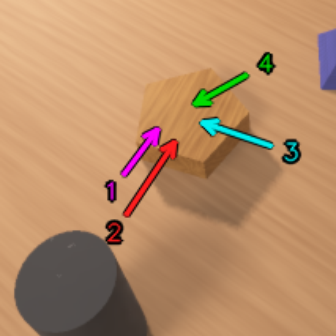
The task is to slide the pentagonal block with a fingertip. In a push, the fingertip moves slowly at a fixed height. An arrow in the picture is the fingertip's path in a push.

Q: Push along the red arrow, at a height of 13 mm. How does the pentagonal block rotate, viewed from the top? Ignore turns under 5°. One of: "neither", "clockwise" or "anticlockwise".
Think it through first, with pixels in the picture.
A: The push goes from (126, 214) to (174, 142).
In the picture, it goes mostly up.
The center of mass is at (190, 121).
The push's line passes through the center of mass.
Pushing up, through the center of mass, slides it with almost no turn.
Answer: neither
